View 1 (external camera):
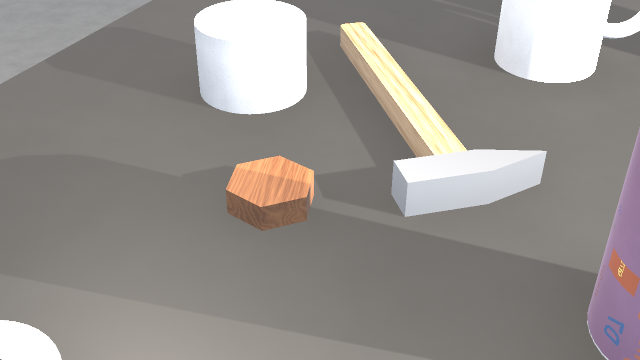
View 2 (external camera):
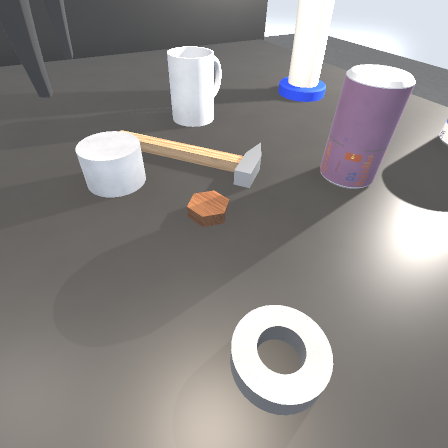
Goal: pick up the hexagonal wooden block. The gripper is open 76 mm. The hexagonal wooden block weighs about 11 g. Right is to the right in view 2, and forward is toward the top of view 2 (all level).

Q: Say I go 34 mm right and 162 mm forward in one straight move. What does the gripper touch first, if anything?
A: Nothing
